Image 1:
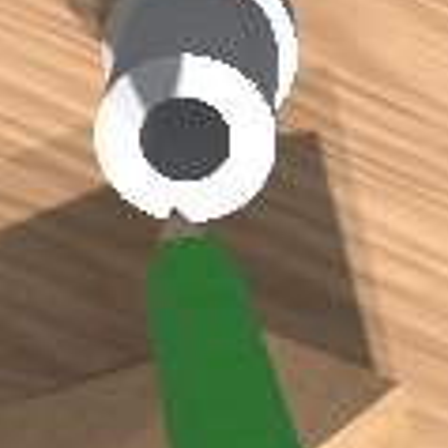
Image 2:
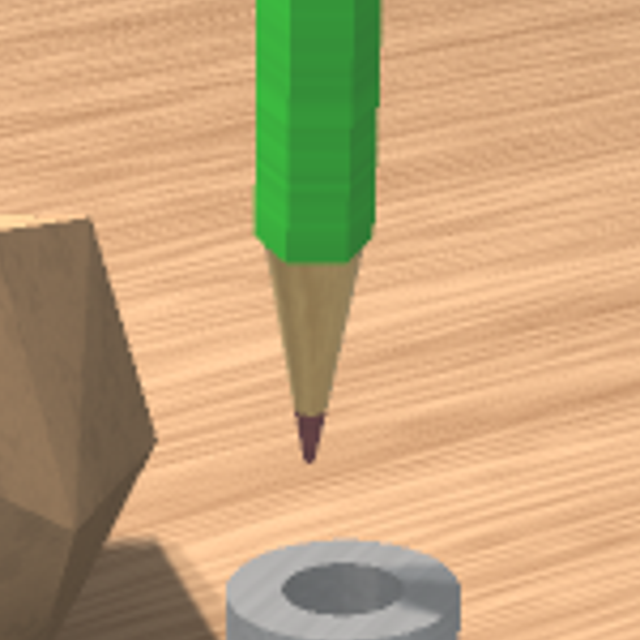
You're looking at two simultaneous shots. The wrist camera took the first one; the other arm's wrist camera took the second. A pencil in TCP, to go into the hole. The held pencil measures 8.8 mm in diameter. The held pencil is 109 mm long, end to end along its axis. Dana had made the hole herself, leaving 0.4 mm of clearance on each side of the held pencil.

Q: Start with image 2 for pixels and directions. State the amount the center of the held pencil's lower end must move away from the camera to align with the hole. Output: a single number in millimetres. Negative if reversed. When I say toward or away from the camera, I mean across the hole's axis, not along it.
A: -2.4
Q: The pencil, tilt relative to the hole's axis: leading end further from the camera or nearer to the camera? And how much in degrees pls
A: further, 11.2 degrees
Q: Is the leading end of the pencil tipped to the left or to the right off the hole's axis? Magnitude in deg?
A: left, 1.7 degrees
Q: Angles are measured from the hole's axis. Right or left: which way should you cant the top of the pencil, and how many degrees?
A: Left, 1.7 degrees
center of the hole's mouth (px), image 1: (185, 140)
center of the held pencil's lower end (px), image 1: (173, 211)
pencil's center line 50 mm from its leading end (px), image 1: (227, 421)
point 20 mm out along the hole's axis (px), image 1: (172, 224)
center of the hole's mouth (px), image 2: (343, 589)
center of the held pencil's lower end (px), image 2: (309, 459)
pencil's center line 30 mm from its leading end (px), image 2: (317, 110)
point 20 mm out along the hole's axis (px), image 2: (341, 347)
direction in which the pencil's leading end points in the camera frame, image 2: [-0.04, 0.77, 0.64]
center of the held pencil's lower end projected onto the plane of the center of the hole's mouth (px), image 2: (310, 576)
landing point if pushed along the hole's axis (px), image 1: (180, 170)
